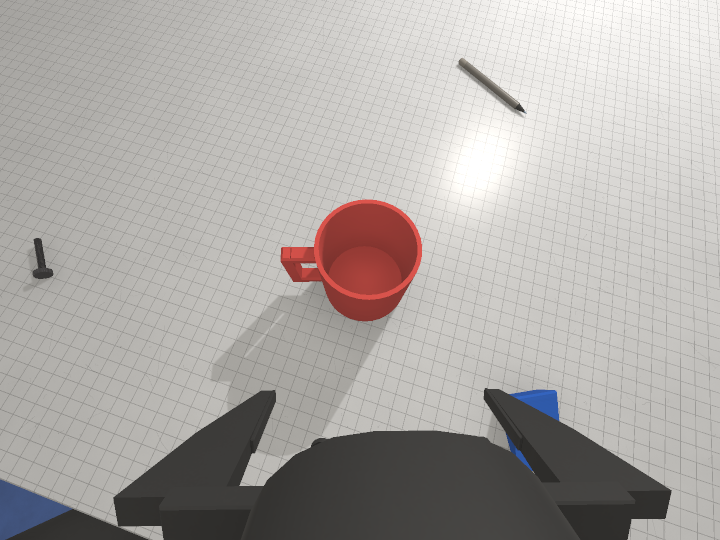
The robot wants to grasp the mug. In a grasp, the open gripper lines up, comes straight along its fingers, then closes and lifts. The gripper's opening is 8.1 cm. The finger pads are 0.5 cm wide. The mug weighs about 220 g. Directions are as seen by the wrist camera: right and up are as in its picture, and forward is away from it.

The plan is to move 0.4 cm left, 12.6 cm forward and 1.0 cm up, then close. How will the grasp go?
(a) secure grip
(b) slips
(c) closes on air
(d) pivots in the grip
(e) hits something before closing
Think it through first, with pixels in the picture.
Open fingertips: (312, 319) and (416, 318)
Their height above the table: 6.1 cm
Way in: clear.
Between the pads: nothing. They close 0.8 cm to the side of it.
Answer: c
